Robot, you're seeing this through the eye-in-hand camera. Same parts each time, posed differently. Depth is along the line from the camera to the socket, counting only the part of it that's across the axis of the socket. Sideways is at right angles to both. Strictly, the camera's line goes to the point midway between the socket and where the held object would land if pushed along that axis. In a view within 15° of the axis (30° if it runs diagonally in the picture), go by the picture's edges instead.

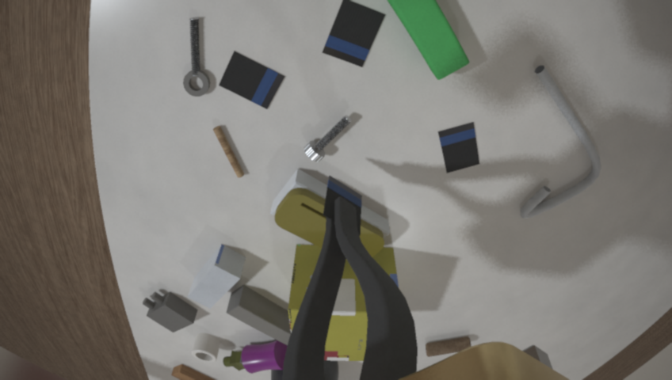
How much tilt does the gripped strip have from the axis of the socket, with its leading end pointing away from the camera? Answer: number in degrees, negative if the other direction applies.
-3
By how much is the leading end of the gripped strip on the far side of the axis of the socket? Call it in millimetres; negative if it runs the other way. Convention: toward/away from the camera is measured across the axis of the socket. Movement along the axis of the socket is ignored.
-22
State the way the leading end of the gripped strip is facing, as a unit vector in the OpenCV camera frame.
[0.08, -0.63, 0.77]

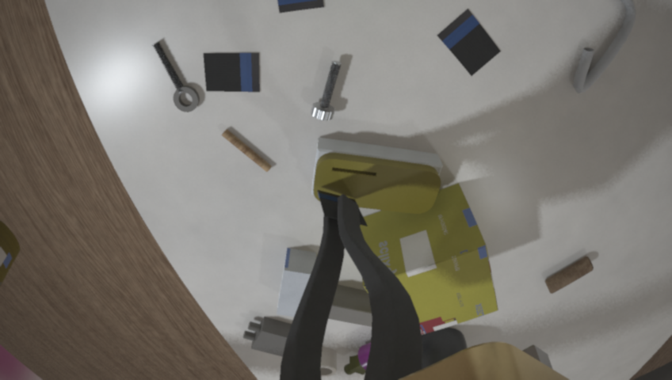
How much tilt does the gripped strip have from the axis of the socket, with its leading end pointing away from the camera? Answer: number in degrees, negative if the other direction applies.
13
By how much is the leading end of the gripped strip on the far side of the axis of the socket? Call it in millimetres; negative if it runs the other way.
14
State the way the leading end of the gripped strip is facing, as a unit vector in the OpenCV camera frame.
[-0.16, -0.39, 0.91]

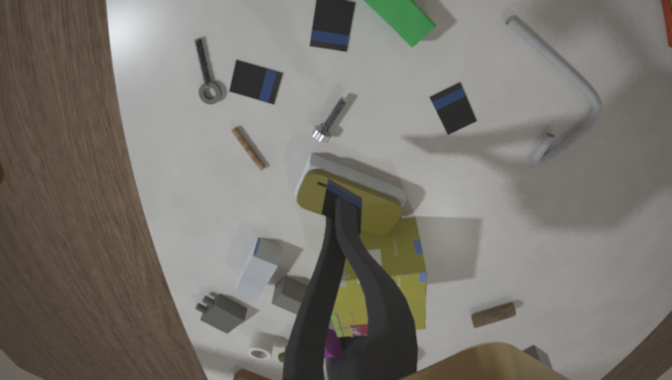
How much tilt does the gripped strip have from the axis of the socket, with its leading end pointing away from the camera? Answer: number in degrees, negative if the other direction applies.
1
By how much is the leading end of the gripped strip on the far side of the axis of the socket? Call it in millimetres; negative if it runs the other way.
-21
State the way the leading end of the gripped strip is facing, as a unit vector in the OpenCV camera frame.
[0.08, -0.56, 0.83]

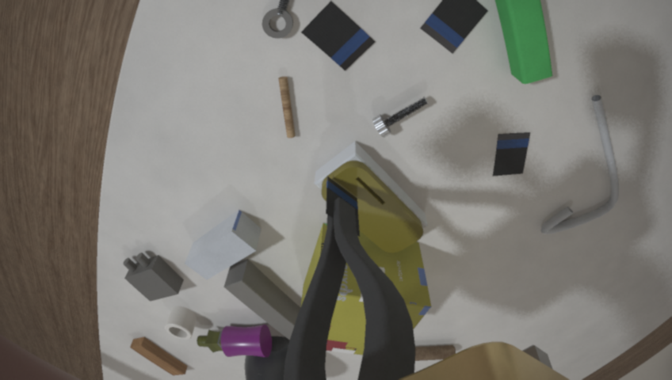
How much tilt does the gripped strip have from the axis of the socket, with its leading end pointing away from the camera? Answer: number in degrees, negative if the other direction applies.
0
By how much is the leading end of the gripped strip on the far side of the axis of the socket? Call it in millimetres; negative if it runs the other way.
-4
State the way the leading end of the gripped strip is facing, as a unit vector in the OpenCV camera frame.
[0.00, -0.59, 0.81]

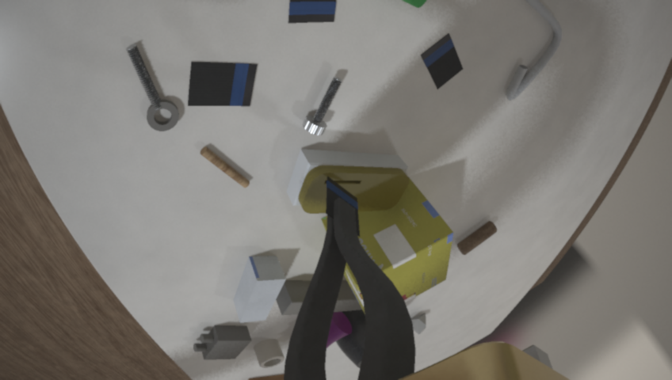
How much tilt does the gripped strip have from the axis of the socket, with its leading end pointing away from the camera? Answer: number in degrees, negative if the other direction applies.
18
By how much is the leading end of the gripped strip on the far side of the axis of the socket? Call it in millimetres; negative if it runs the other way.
-2
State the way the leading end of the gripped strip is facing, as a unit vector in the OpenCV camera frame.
[0.00, -0.59, 0.81]

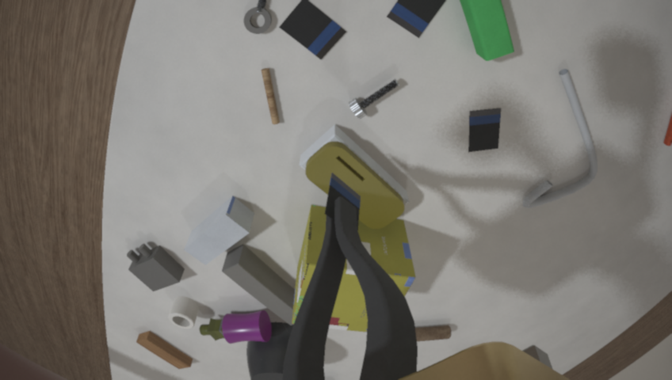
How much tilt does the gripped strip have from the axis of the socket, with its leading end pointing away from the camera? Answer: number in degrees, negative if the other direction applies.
-5
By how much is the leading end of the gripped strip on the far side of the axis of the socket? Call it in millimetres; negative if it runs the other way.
-4
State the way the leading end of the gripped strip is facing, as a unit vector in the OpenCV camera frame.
[0.10, -0.66, 0.75]

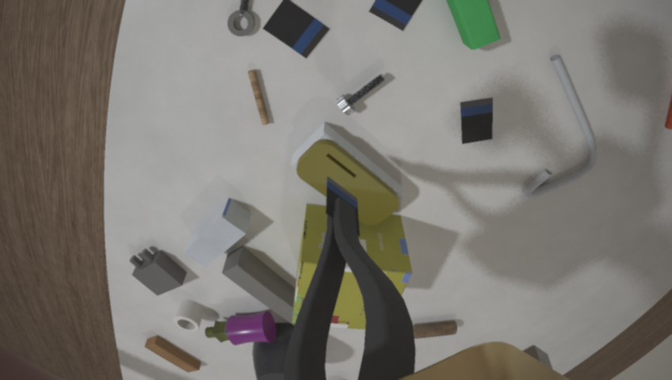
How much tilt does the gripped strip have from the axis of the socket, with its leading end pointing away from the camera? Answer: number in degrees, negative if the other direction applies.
0
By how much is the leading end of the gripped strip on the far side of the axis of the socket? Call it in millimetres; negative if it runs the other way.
0
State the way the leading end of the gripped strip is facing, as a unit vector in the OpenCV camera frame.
[0.00, -0.59, 0.81]

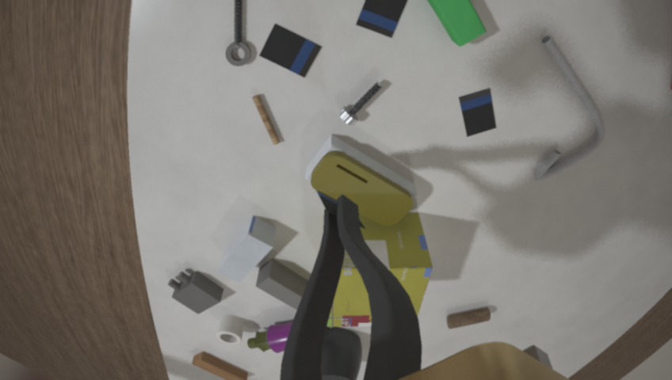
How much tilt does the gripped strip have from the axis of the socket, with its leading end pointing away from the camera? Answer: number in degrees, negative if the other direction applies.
18
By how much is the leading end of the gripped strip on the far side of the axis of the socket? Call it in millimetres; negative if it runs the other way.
-4
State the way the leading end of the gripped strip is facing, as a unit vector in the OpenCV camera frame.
[-0.20, -0.30, 0.93]
